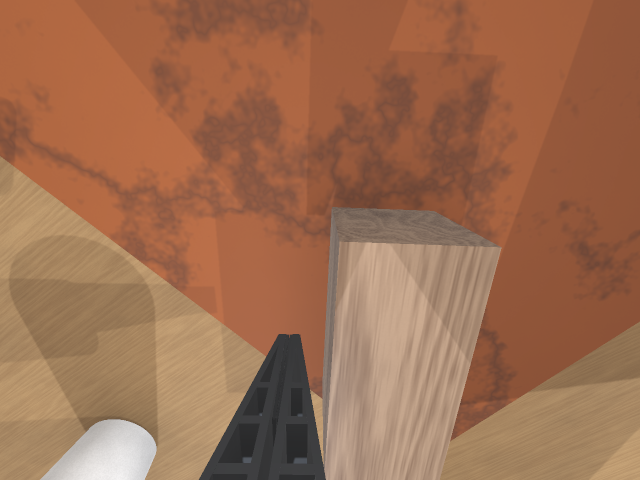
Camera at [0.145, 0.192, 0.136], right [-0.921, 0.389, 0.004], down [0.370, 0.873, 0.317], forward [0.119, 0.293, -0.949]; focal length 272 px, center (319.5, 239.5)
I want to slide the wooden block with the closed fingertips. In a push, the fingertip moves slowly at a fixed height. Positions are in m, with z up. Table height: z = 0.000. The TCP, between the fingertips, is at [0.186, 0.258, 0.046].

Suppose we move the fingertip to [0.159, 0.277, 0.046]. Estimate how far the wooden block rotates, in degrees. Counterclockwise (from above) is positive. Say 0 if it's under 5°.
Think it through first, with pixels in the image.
The push goes from [289, 350] to [368, 364].
In the image, it goes mostly right.
The center of mass is at [382, 339]. Projected to the push's height, it's at [392, 369].
The push's line passes through the center of mass.
Pushing right, through the center of mass, slides it with almost no turn.
Answer: 0

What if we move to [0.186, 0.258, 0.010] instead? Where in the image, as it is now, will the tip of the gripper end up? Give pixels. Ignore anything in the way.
[296, 303]

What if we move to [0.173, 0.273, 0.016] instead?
[330, 323]

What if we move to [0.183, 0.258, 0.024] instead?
[299, 316]
